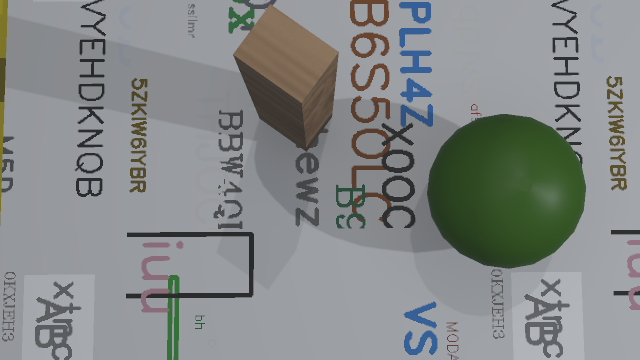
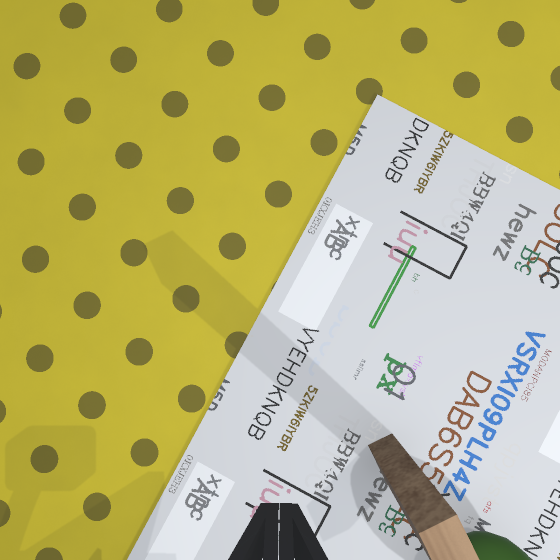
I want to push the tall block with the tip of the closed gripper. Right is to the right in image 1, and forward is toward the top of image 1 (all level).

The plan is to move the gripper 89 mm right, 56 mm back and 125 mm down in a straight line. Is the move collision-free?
Yes
